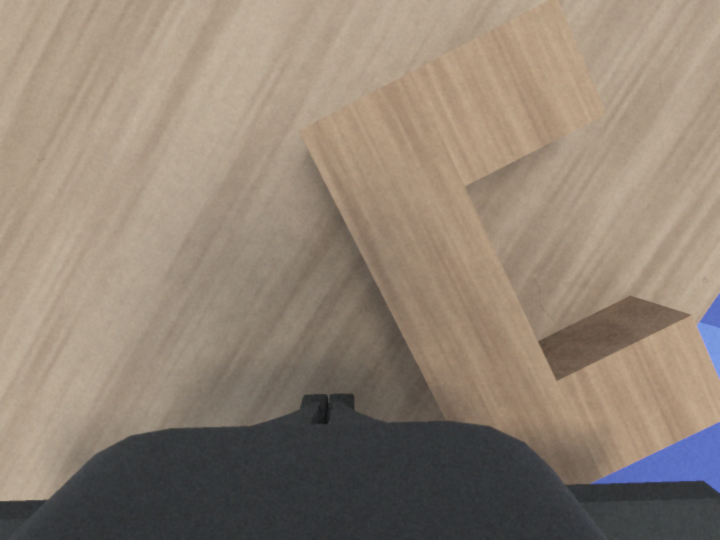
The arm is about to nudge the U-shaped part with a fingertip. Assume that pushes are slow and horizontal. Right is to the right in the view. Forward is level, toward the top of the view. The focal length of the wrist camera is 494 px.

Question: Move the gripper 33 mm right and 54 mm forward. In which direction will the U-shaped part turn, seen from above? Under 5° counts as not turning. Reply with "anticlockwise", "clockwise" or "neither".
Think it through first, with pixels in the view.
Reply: The push goes from [329, 422] to [463, 207].
In the view, it goes mostly up.
The center of mass is at [490, 280]. Projected to the push's height, it's at [483, 276].
The push's line passes left of the center of mass.
Pushing up, left of the center of mass, turns it clockwise.
Answer: clockwise

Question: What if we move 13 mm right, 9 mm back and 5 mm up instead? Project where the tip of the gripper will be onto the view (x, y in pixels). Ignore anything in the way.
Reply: [383, 465]

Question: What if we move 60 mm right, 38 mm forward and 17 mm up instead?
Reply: [606, 284]

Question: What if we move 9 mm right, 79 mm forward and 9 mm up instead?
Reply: [365, 92]

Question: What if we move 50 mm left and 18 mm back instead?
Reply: [134, 491]
